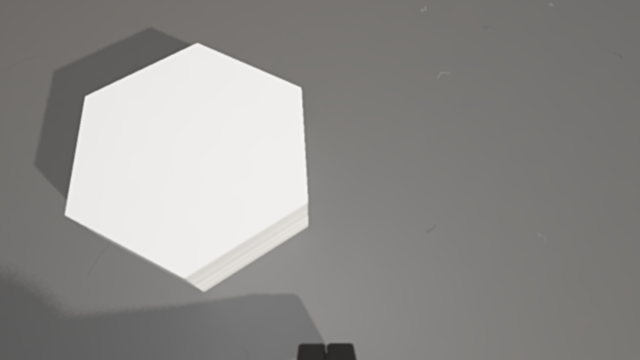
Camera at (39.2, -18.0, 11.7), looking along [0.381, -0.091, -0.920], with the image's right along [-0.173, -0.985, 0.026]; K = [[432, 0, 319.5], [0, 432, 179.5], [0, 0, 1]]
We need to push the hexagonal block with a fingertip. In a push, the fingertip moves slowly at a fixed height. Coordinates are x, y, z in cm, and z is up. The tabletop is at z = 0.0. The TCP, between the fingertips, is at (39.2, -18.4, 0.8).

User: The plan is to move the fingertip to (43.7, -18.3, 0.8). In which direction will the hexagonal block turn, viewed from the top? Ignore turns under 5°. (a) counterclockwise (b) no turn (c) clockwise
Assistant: a

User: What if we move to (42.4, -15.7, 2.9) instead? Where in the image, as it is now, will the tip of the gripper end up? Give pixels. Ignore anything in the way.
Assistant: (177, 221)
